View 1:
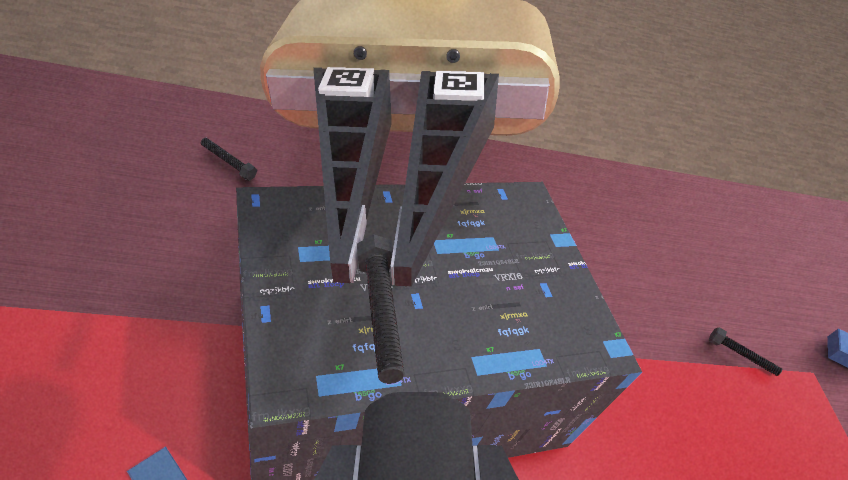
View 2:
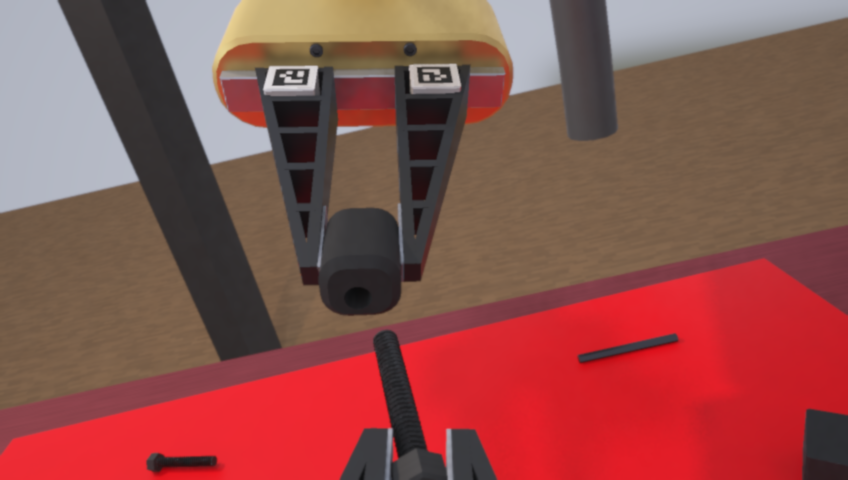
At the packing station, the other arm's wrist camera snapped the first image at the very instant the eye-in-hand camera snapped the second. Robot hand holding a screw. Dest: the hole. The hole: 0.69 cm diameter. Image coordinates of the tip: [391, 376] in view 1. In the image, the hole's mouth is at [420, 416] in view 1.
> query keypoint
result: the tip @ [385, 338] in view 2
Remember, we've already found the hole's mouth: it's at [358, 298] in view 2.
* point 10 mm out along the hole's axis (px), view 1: [420, 374]
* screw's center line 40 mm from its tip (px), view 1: [375, 252]
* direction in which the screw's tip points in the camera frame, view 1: [0.15, 0.66, -0.73]
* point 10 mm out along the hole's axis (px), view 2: [356, 323]
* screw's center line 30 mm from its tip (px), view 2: [409, 440]
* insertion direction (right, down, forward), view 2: [-0.06, -0.51, 0.86]
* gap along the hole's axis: 11.7 mm
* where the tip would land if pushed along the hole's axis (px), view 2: [384, 308]
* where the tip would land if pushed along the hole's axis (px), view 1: [388, 425]

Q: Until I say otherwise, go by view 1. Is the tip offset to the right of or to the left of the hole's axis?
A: left

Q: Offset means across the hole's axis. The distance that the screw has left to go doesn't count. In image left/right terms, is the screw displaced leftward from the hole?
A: Yes

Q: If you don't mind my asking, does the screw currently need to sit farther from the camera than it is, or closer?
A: closer

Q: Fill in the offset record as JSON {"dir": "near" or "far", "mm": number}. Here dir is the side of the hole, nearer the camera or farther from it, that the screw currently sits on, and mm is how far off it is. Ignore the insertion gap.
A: {"dir": "far", "mm": 3.6}

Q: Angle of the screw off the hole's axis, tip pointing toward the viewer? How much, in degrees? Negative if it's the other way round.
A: 0

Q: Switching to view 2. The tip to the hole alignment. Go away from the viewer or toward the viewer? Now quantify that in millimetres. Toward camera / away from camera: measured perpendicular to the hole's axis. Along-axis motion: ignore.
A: toward, 3.0 mm

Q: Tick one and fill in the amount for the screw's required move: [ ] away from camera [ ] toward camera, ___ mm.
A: Toward camera, 3.0 mm
